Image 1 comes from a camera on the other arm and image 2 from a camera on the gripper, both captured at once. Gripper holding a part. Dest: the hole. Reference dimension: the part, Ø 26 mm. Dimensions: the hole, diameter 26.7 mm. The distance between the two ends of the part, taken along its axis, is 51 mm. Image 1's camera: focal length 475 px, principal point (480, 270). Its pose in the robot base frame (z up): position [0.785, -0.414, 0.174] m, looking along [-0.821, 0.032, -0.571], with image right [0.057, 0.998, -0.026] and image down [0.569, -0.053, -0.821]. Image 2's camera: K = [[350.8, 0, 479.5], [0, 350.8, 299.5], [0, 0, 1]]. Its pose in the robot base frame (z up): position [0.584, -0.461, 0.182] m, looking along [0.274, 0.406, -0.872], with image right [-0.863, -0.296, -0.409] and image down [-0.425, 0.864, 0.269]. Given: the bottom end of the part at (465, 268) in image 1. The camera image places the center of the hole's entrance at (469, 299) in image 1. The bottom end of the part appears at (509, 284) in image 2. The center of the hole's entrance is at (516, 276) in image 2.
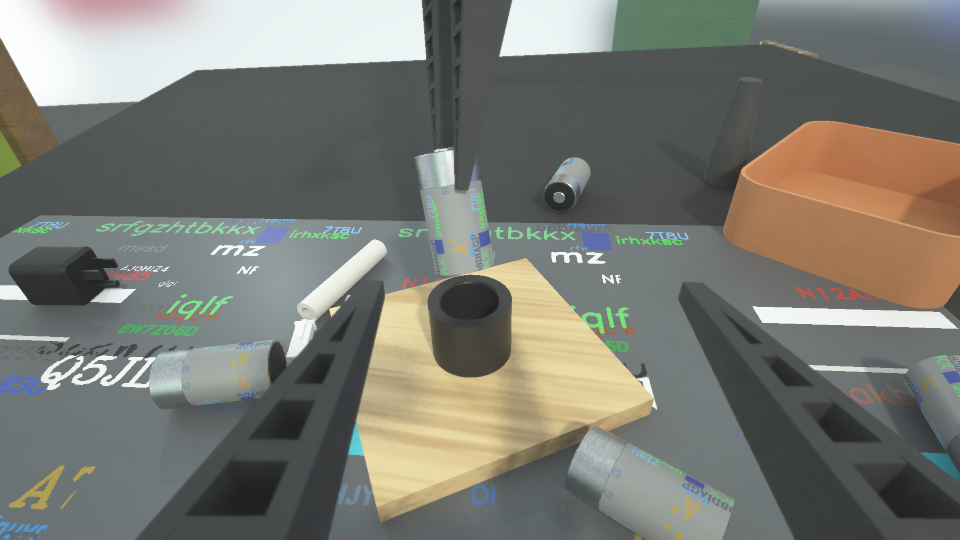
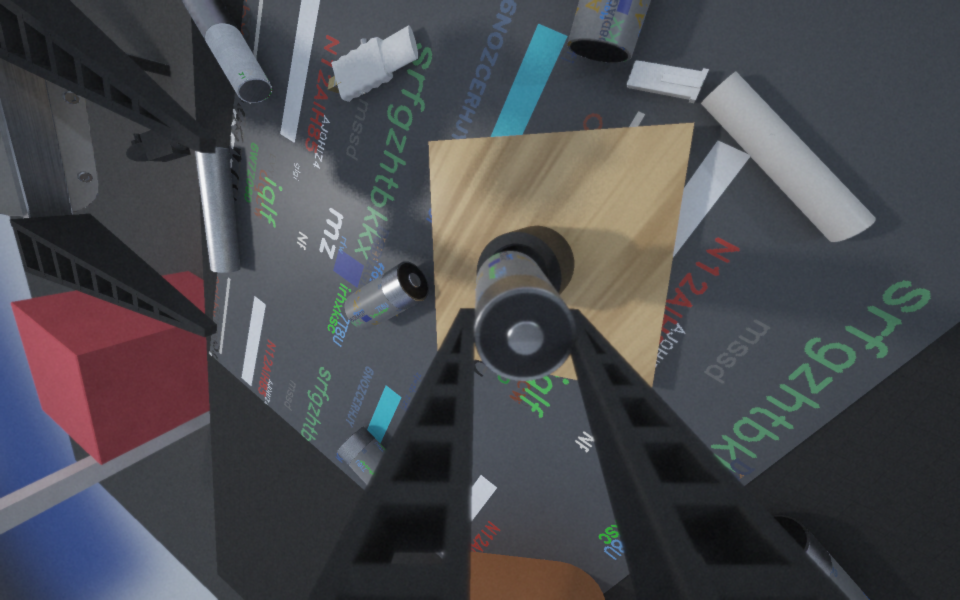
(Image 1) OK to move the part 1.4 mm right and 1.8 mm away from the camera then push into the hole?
No. That move goes the wrong way. Tilt the part's back end 7° right and 23° towards the camera, pivoting on its leading end. Shift the part 1.4 mm right and 1.8 mm towards the camera. Then push it straight in.
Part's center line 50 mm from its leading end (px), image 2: (525, 337)
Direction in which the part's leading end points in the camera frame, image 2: [0.00, -0.31, 0.95]
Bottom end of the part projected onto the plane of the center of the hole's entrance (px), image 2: (521, 275)
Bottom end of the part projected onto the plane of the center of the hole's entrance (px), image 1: (466, 296)

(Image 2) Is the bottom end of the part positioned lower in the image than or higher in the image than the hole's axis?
Higher

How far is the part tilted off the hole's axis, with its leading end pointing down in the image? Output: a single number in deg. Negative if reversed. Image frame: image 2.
-1

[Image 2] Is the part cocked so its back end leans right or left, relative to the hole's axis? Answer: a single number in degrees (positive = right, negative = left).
24

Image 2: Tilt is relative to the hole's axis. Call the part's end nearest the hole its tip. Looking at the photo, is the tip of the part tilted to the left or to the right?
To the left.

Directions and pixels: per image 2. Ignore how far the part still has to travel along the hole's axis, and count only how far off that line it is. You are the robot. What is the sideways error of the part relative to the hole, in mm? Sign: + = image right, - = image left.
+2.2 mm

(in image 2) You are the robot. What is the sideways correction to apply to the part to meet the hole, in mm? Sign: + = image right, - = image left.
-2.2 mm
